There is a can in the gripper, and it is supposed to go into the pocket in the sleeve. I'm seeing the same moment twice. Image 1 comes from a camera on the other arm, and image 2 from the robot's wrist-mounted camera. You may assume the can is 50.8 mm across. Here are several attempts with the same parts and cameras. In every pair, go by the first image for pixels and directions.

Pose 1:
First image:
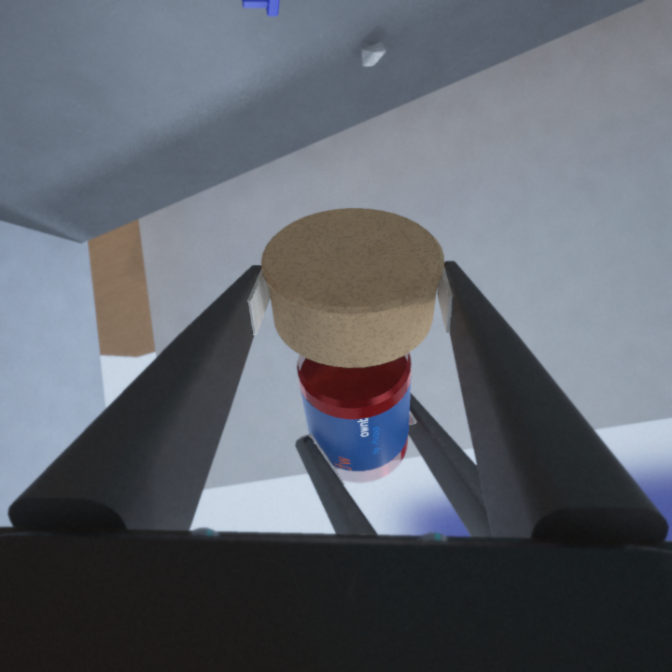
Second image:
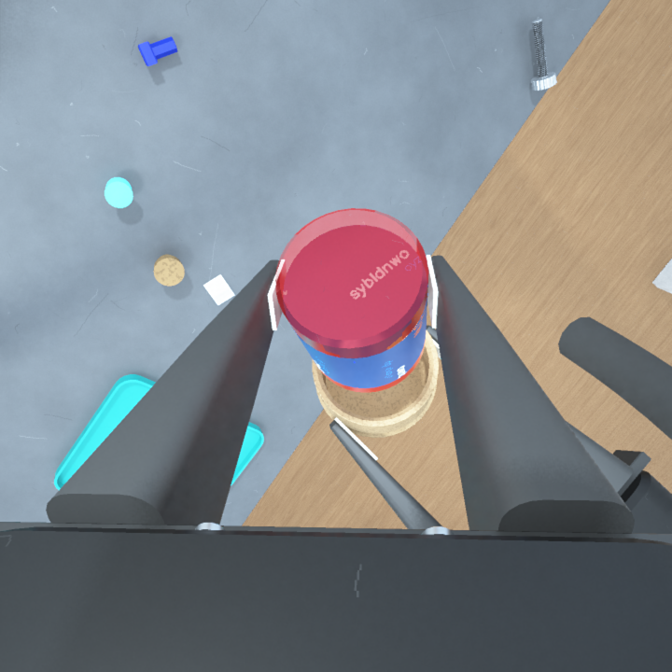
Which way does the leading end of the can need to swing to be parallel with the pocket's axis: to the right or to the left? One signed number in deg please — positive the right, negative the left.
2
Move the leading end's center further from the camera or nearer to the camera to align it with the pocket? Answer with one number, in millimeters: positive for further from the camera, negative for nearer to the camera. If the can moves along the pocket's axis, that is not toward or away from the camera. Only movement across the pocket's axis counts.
-3.7
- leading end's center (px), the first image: [353, 359]
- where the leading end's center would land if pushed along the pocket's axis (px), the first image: [352, 304]
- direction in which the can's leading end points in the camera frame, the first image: [-0.07, -0.71, -0.71]
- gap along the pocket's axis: 31.0 mm

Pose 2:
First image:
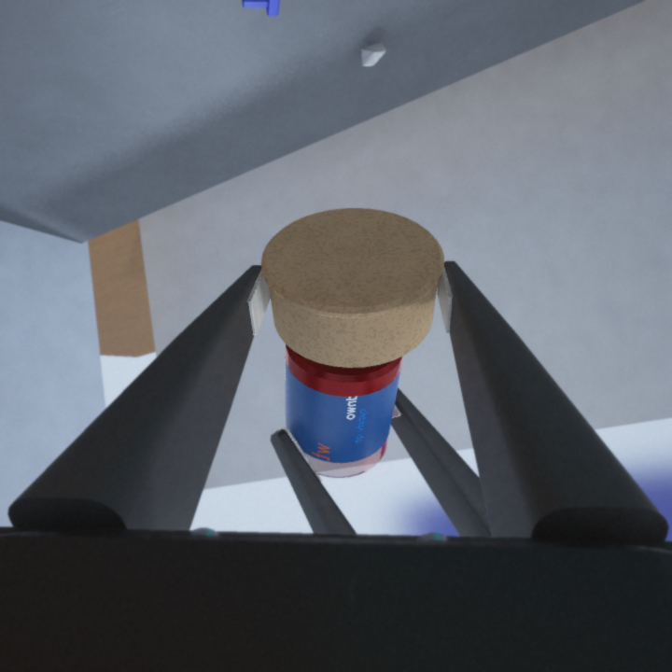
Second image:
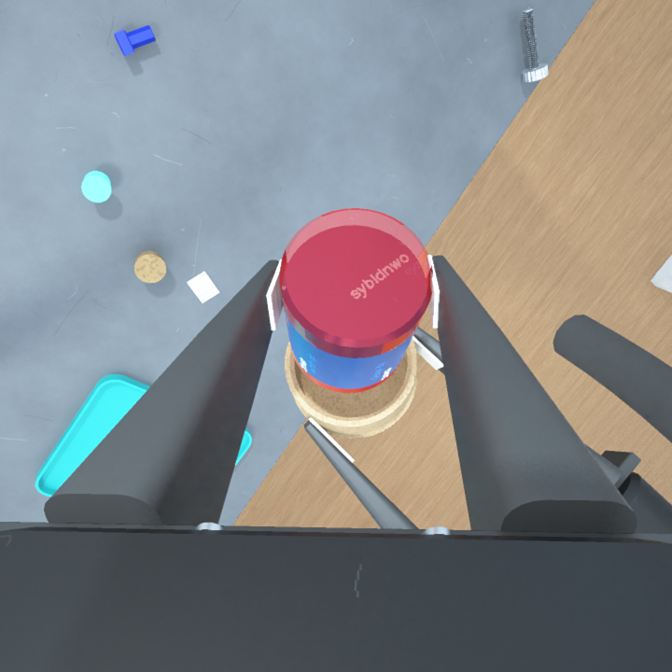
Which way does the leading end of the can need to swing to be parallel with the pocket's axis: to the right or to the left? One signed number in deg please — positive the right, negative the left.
-5
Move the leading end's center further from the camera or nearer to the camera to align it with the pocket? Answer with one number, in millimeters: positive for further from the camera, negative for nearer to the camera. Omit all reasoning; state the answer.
-3.5
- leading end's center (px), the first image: [345, 337]
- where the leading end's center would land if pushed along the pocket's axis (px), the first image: [344, 305]
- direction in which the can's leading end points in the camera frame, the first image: [0.06, -0.78, -0.62]
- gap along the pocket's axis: 17.7 mm

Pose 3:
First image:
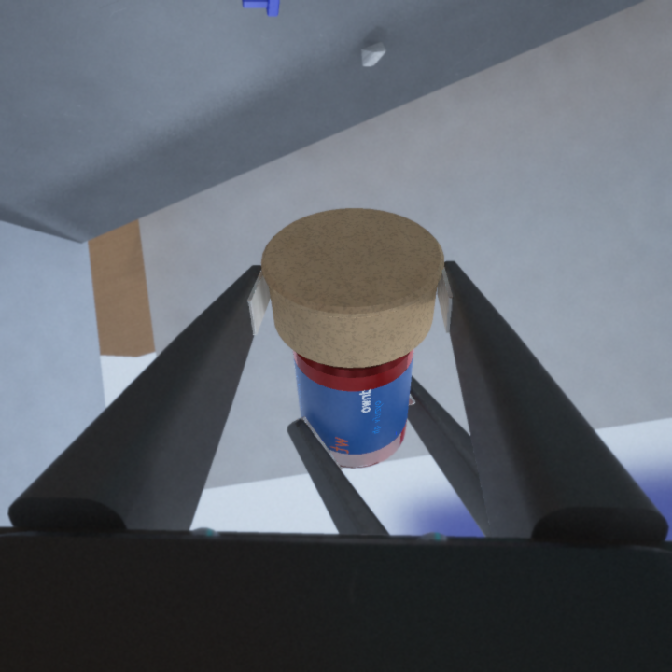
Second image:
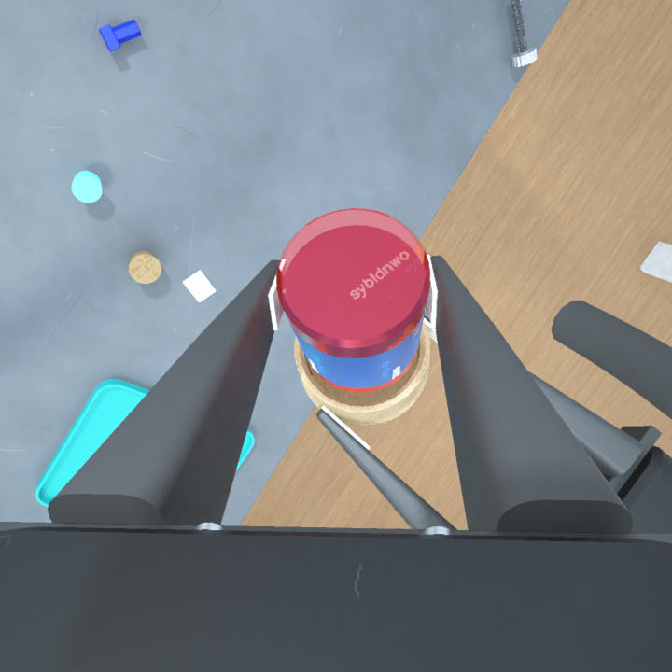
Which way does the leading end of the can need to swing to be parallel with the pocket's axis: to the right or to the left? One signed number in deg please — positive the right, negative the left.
0
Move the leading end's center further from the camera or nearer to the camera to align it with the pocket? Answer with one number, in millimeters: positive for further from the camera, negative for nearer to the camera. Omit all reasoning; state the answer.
0.0
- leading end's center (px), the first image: [352, 328]
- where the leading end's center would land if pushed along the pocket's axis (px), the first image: [352, 310]
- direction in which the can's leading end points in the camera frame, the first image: [-0.03, -0.73, -0.68]
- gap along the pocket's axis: 9.5 mm
